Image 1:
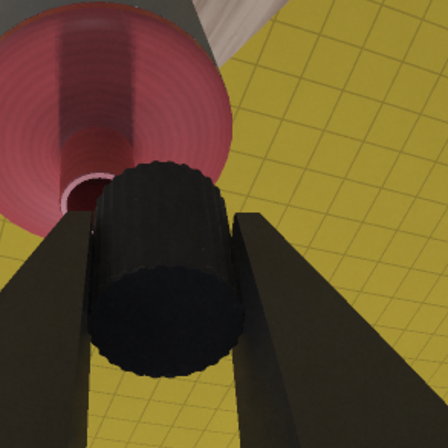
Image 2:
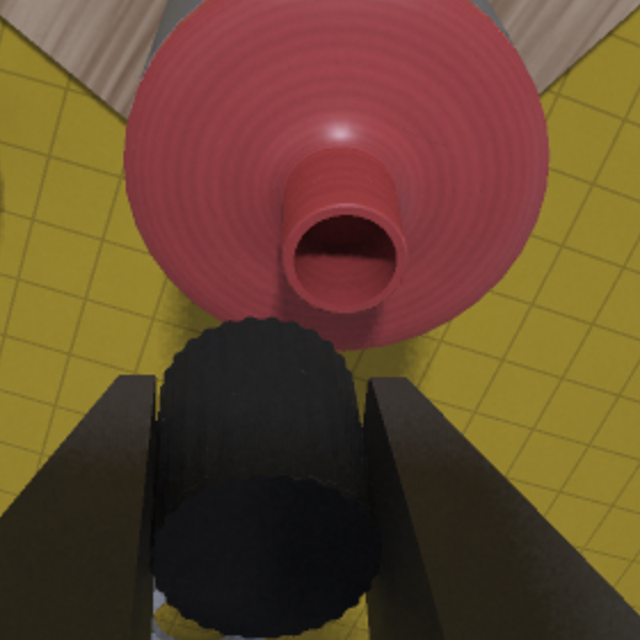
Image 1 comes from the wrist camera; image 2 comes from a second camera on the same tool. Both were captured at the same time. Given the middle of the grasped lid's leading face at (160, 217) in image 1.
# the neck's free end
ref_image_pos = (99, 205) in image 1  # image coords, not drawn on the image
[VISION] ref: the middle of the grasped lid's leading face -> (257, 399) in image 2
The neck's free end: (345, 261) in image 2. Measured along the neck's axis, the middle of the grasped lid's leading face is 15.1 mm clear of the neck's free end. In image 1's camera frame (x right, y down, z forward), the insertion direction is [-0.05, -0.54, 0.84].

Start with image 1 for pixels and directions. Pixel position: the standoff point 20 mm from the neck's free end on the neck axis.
(102, 280)

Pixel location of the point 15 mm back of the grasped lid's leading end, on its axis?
(163, 281)

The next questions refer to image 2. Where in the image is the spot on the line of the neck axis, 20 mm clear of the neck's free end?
(353, 364)

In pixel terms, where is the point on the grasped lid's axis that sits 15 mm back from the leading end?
(262, 496)

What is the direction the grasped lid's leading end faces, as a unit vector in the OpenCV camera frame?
[0.01, -0.54, 0.84]

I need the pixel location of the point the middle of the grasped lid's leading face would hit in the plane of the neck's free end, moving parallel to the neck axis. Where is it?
(261, 320)

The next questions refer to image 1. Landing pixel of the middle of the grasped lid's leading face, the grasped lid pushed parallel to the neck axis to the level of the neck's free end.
(152, 164)

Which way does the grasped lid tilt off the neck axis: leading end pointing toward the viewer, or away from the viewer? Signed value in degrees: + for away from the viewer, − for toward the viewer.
+1

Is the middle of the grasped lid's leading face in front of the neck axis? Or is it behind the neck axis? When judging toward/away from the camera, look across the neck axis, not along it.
in front

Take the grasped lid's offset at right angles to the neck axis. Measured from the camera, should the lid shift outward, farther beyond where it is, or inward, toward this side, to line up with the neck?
Outward

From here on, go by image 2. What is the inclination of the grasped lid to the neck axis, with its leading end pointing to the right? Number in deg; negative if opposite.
-3

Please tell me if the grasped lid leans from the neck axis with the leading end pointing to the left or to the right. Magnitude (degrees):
3° left
